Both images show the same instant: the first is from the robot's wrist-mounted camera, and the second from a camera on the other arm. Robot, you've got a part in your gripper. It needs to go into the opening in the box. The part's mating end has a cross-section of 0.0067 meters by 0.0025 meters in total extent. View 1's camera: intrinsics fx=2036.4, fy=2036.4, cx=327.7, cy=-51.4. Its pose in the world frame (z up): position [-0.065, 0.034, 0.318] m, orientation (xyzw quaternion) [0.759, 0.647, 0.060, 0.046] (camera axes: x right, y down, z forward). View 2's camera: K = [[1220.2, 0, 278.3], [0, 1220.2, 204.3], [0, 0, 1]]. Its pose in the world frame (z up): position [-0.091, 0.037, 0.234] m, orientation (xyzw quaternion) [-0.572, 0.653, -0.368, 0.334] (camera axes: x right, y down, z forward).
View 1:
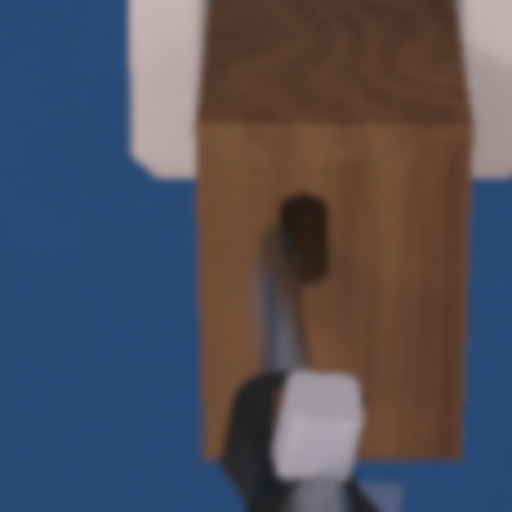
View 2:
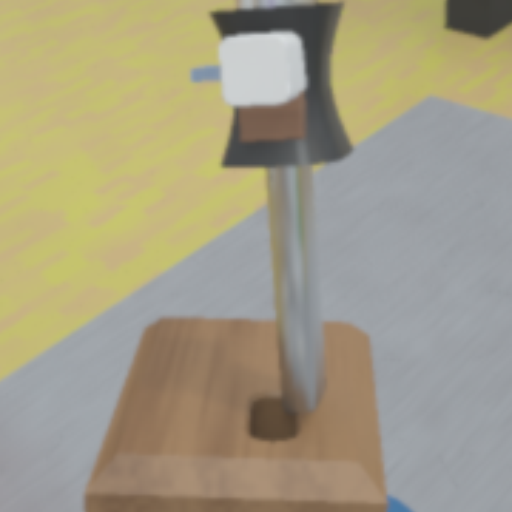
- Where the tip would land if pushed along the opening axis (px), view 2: [305, 409]
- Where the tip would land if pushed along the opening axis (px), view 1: [272, 255]
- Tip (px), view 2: [305, 399]
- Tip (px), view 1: [272, 261]

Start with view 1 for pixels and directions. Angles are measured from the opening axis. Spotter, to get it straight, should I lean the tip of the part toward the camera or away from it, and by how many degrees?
Away from the camera, 6.7°

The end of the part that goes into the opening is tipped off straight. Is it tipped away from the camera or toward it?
toward

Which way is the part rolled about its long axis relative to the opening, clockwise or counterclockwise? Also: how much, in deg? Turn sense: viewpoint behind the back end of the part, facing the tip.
9.4 deg clockwise
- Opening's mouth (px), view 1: [303, 242]
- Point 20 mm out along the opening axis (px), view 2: [279, 143]

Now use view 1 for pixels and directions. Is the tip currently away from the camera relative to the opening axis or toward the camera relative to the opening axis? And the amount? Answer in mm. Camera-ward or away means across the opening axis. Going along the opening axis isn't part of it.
1.2 mm away

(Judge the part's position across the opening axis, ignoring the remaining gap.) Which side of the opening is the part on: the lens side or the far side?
the far side
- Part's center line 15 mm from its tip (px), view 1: [288, 404]

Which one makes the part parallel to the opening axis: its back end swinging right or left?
Left

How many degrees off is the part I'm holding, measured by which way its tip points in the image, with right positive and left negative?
-5.6°
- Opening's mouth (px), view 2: [273, 414]
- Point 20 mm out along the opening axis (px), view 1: [300, 407]
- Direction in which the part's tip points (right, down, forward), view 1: [-0.10, -0.49, 0.86]

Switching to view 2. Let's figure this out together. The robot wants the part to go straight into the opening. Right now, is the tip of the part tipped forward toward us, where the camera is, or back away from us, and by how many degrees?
Forward toward us, 6.9 degrees.
